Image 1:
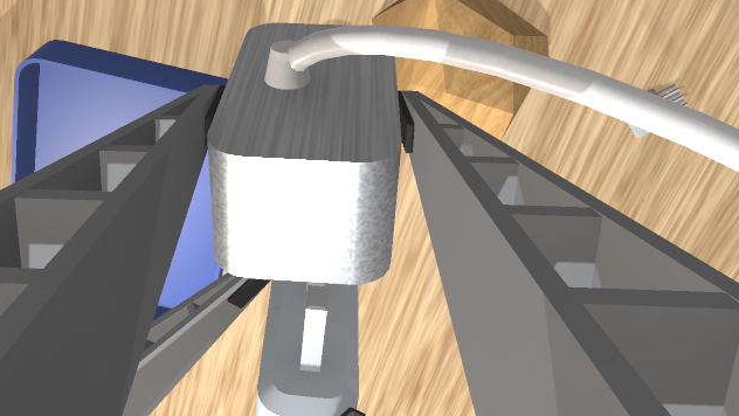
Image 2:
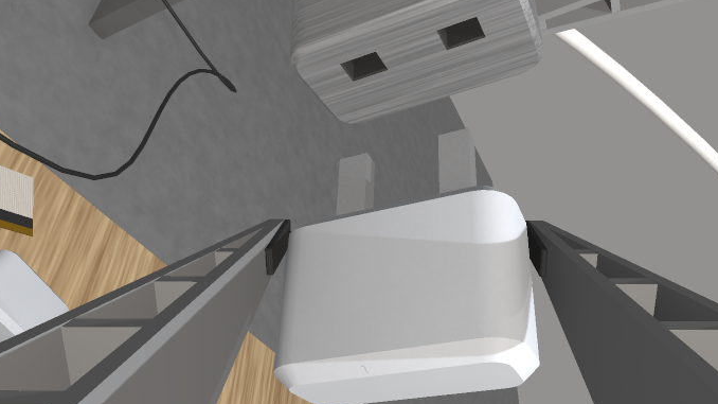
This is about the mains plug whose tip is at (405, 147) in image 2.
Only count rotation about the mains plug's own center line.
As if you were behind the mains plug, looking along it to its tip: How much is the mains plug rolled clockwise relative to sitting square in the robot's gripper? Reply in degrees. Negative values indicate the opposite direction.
-22
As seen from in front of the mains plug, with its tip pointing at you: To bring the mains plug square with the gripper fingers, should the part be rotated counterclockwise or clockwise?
counterclockwise
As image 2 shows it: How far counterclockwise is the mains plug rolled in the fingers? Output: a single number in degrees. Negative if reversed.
22
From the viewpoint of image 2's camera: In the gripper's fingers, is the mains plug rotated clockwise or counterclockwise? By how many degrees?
22° counterclockwise
